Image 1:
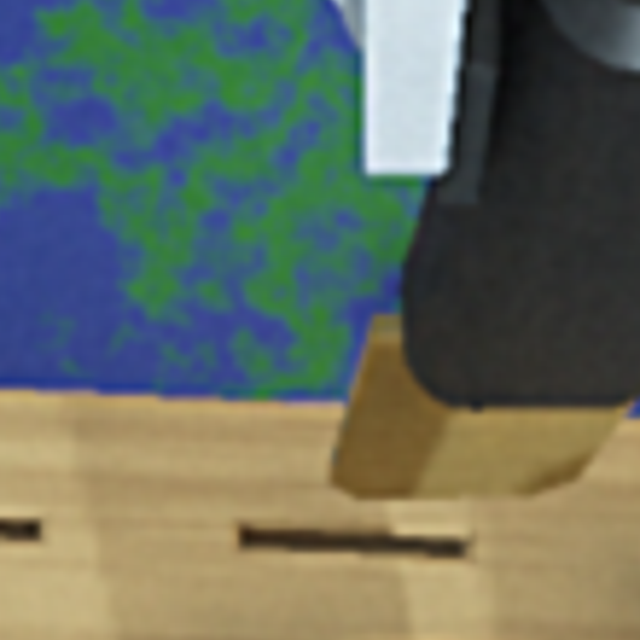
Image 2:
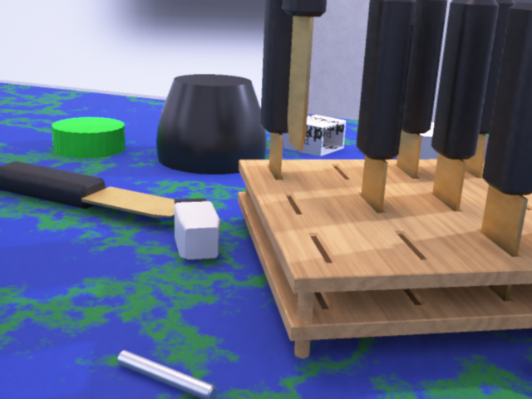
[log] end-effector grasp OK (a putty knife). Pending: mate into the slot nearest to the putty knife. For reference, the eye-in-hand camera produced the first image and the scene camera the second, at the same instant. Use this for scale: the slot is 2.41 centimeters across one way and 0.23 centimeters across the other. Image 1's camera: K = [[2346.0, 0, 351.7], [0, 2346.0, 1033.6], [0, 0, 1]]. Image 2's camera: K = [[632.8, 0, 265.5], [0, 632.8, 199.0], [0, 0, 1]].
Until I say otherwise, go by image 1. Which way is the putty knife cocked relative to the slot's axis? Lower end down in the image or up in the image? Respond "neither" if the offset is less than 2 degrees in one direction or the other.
neither
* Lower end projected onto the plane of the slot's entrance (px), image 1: (415, 547)
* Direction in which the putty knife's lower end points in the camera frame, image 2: [-0.04, 0.94, 0.33]
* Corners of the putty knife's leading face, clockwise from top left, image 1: (355, 492), (527, 490), (527, 498), (356, 500)
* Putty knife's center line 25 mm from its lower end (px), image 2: (298, 85)
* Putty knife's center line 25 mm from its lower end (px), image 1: (479, 422)
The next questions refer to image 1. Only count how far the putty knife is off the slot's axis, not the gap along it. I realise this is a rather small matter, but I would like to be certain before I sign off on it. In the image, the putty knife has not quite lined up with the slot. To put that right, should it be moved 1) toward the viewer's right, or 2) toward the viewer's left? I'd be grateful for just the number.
2
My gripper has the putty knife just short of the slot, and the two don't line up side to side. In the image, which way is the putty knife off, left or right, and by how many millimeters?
Right, 6.4 mm
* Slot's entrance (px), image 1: (354, 541)
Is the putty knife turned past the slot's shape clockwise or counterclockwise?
counterclockwise
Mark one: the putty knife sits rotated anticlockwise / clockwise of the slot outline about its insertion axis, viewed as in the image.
anticlockwise
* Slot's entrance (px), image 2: (294, 203)
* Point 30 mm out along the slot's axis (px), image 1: (383, 466)
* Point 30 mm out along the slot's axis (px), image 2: (298, 131)
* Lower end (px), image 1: (442, 495)
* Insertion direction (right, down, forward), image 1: [-0.09, 0.02, 1.00]
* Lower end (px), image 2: (295, 146)
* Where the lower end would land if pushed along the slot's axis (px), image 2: (292, 198)
